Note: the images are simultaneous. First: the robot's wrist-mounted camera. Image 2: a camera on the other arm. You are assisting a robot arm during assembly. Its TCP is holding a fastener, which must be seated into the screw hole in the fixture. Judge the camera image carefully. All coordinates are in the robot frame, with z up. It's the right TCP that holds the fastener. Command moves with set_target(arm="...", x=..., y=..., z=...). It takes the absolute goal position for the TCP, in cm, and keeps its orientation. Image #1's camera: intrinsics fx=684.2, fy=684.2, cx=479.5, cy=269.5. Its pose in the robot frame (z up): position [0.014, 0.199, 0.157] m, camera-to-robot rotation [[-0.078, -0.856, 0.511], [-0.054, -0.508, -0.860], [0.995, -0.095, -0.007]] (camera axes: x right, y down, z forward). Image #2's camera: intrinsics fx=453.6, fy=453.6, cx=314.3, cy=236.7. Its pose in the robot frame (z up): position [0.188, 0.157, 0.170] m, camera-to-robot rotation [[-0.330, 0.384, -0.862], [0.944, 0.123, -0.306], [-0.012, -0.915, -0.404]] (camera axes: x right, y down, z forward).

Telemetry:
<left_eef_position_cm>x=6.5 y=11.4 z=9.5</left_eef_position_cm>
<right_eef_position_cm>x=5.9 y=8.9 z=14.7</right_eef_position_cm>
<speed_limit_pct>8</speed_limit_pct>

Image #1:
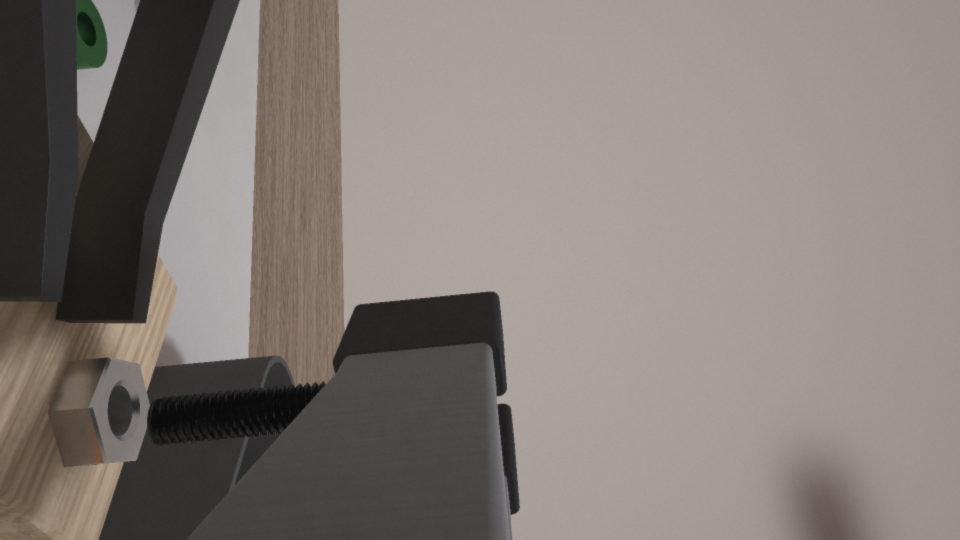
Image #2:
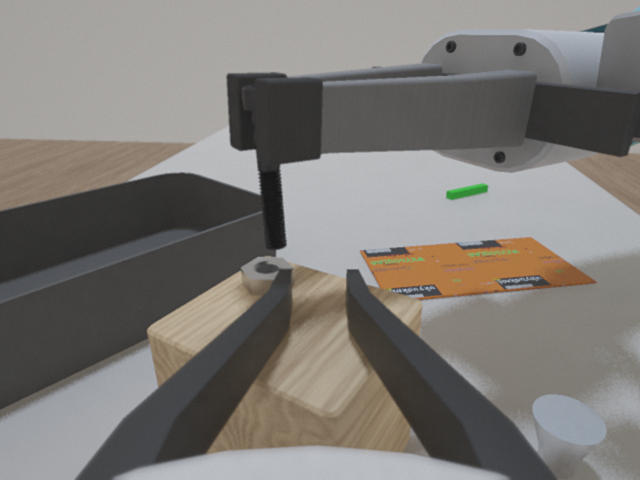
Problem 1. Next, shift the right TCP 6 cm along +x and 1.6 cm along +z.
set_target(arm="right", x=11.9, y=8.9, z=16.3)
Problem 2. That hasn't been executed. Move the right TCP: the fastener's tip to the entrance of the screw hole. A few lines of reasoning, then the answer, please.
Now at x=5.9 y=8.9 z=14.7
Move by x=0.3 y=-0.2 z=-0.7
x: 5.9 + 0.3 = 6.2
y: 8.9 - 0.2 = 8.7
z: 14.7 - 0.7 = 14.0
Answer: set_target(arm="right", x=6.2, y=8.7, z=14.0)
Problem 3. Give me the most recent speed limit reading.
8%
